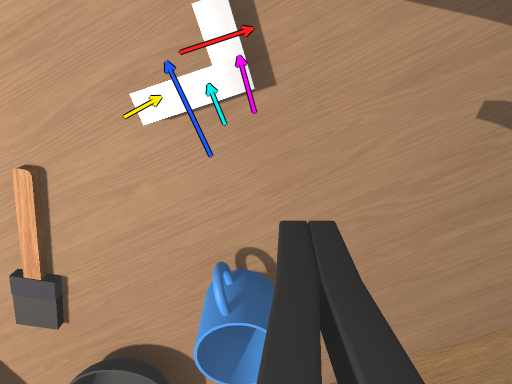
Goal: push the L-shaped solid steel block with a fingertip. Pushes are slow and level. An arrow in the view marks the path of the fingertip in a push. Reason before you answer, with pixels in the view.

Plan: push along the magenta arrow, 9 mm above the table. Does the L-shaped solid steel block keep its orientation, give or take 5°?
Center of mass: (202, 73)
Path: (254, 111) to (239, 56)
Looking along the push, its line passes 33 mm right of the center of mass.
Pushing on the right turns it counterclockwise.
Answer: No.
